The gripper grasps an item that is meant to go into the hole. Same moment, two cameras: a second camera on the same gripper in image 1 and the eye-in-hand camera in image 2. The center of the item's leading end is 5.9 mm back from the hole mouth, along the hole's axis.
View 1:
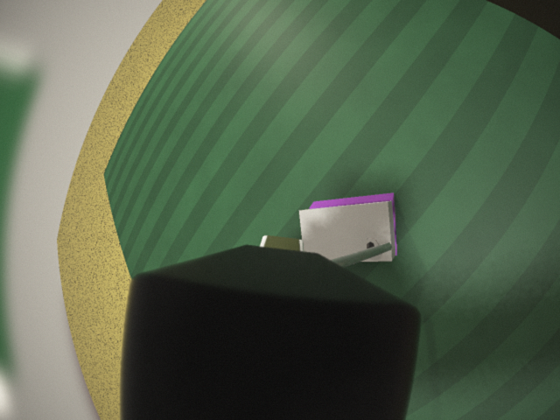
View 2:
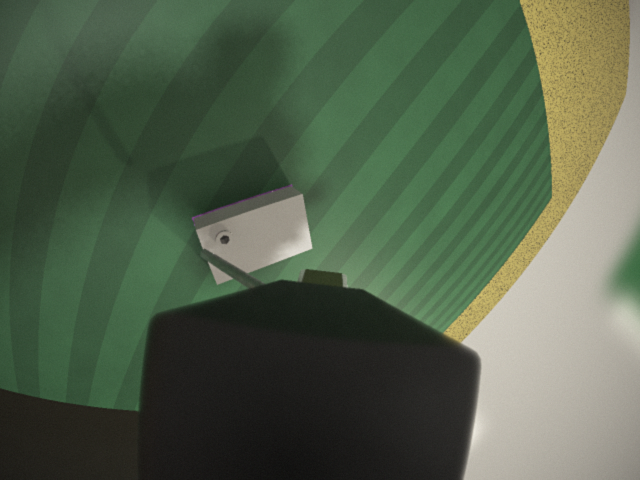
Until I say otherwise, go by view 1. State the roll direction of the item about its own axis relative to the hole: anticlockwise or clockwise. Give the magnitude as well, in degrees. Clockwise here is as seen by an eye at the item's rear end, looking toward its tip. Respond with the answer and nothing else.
20° clockwise
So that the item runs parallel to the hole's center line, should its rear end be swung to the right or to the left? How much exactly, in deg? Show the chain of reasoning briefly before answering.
Tip at [388, 246]
30 mm back along its center line: [359, 256]
If it were straight, that would be at [379, 258]
The difference has a component of 21.4 px to the left
At about 1.88 px/mm, that's 21.4 / 1.88 = 11.4 mm
Its rear end leans asin(11.4 / 30) = 22° that way, so its tip points to the right
=> 22° right
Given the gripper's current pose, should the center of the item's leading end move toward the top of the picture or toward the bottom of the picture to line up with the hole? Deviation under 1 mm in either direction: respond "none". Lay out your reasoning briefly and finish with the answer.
Tip at [388, 246], hole at [370, 246]
Gap along the axis ≈ 5.9 mm
Pushed straight in, it lands at [390, 244]
Its miss has a component of 3.3 px toward the top of the picture
Scale that way ≈ 1.54 px/mm
Offset = 3.3 / 1.54 = 2.1 mm
=> down
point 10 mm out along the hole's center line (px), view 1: [366, 249]
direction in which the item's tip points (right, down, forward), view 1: [0.82, -0.08, 0.57]
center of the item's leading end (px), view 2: [204, 253]
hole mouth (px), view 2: [224, 239]
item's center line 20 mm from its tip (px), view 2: [223, 265]
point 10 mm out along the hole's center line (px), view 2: [227, 247]
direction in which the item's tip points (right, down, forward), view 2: [-0.75, -0.26, 0.61]
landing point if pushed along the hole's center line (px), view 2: [203, 248]
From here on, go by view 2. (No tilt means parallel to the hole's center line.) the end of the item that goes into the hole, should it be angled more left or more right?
right
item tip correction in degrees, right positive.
22
